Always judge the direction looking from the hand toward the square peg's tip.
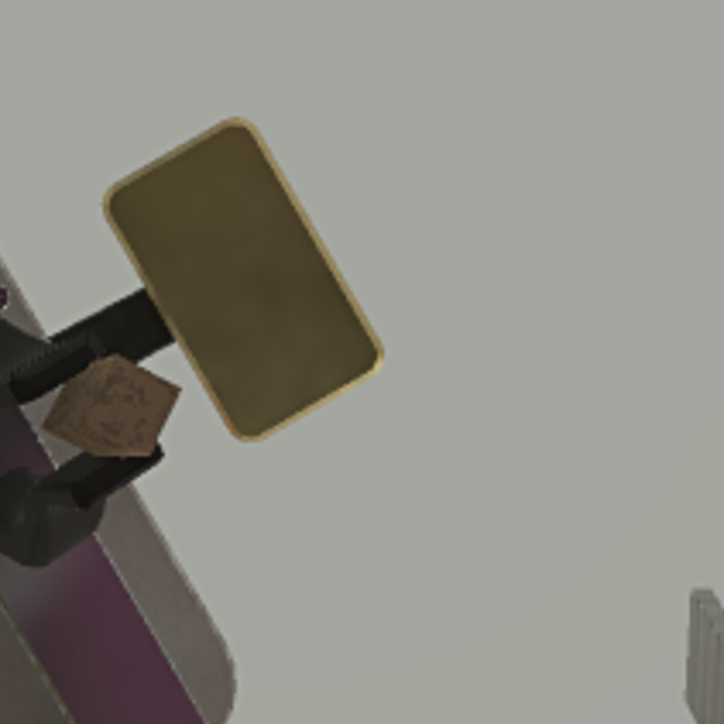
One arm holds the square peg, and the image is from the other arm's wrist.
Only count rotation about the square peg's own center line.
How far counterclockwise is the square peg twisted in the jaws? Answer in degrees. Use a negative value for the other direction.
-31.9
